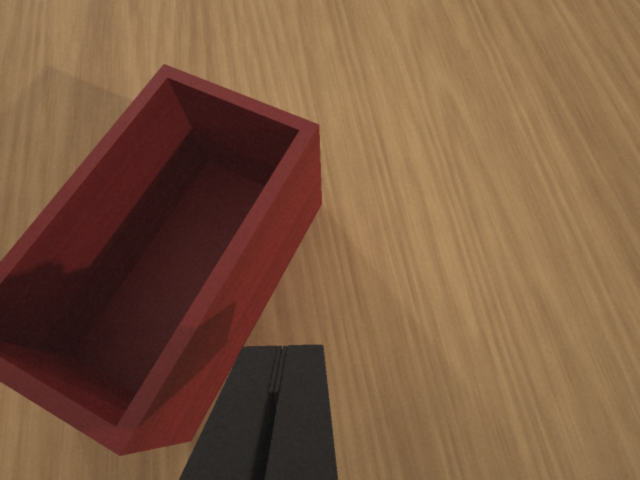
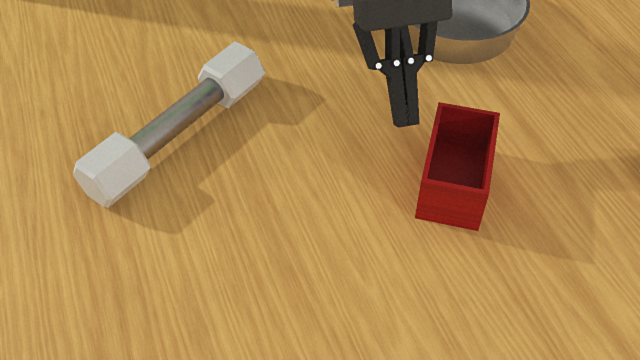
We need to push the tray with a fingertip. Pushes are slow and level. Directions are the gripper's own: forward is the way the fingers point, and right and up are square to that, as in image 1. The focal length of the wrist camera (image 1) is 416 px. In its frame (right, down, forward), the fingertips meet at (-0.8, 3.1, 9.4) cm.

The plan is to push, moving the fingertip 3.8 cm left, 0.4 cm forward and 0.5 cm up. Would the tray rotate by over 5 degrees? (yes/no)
yes
